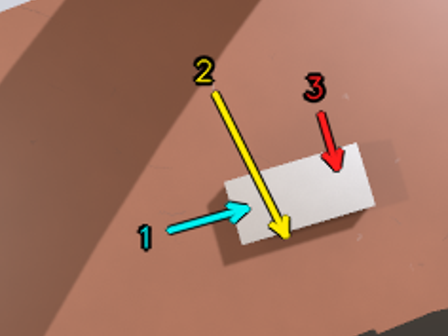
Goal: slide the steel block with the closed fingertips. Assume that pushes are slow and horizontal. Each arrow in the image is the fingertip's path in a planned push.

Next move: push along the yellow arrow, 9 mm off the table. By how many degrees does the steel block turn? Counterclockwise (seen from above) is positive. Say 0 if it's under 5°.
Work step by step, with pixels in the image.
The push goes from (215, 94) to (285, 235).
In the image, it goes mostly down.
The center of mass is at (299, 193).
The push's line passes left of the center of mass.
Pushing down, left of the center of mass, turns it counterclockwise.
Answer: 57
